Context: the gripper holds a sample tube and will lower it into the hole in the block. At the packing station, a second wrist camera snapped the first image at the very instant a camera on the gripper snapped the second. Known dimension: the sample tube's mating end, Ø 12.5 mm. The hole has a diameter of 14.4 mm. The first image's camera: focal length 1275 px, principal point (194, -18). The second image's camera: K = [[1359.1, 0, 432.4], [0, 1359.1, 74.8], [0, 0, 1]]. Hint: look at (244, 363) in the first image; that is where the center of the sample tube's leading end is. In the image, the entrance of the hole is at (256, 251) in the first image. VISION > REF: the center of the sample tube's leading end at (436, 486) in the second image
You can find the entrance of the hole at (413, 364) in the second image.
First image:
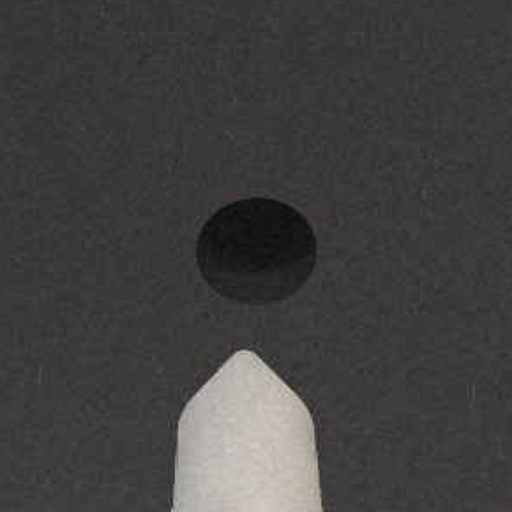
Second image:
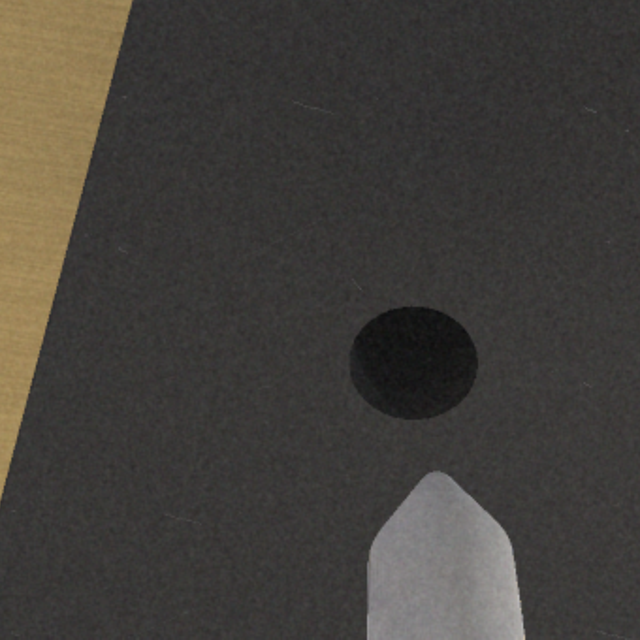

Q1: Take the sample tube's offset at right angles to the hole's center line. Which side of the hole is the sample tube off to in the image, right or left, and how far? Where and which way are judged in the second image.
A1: Right, 2.5 mm
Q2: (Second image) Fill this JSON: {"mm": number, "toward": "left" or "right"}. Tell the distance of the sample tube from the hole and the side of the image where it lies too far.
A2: {"mm": 2.5, "toward": "right"}
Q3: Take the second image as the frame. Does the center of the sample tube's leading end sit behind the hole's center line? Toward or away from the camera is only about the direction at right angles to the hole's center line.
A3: No
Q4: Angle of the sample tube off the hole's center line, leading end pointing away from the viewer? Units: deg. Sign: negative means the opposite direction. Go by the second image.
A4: 1
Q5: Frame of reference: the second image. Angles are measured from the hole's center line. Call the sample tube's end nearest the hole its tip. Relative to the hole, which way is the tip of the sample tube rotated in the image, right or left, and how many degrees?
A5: Left, 2 degrees
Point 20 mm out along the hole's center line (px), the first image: (265, 352)
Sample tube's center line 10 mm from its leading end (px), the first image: (245, 426)
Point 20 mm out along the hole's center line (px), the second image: (410, 471)
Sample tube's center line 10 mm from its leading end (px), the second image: (440, 554)
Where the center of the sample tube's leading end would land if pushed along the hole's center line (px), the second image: (436, 350)
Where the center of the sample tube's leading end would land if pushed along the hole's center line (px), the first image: (237, 237)
